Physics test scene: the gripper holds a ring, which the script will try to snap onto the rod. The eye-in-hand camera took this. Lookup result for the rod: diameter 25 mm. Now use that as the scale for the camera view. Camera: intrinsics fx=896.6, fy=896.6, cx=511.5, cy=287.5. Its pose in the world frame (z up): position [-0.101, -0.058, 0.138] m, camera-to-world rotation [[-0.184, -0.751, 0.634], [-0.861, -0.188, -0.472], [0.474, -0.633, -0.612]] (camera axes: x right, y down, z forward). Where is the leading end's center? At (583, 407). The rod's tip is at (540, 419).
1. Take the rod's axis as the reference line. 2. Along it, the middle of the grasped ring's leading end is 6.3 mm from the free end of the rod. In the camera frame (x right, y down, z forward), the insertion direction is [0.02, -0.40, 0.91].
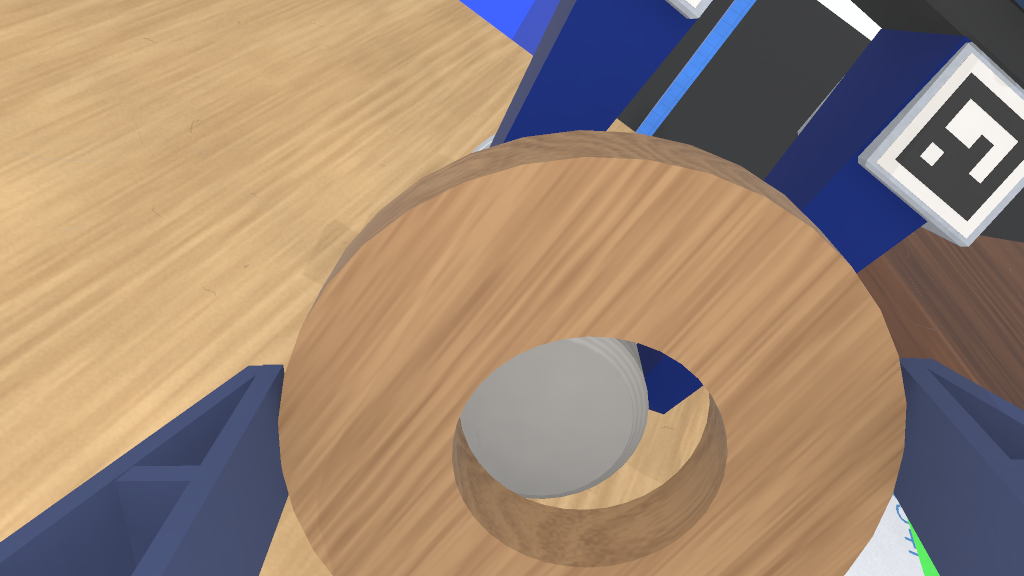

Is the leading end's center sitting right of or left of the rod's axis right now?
Right
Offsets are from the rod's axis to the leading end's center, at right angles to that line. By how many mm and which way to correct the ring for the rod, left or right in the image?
4.8 mm left
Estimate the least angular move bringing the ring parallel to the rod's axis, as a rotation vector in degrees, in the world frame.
[0, 0, 0]
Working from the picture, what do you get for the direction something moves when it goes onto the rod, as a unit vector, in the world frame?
[0.88, -0.37, -0.30]
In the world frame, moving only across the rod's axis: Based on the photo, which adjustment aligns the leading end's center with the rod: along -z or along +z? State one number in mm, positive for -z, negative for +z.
6.6
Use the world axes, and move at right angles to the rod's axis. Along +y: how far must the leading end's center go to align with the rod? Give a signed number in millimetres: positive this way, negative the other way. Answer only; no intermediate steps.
1.8
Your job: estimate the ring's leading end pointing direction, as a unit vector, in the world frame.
[0.88, -0.37, -0.30]
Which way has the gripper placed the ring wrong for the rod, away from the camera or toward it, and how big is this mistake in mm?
Toward the camera, 5.1 mm.
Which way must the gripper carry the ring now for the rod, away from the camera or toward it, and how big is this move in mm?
Away from the camera, 5.1 mm.
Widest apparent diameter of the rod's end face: 185 px
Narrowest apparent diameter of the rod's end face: 157 px
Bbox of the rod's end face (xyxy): [447, 337, 632, 495]
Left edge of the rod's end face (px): (448, 424)
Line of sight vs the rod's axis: 32°
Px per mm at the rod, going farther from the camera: 7.6
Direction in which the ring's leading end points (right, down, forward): [0.02, -0.40, 0.91]
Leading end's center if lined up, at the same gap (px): (540, 451)
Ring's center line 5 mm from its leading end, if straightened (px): (586, 434)
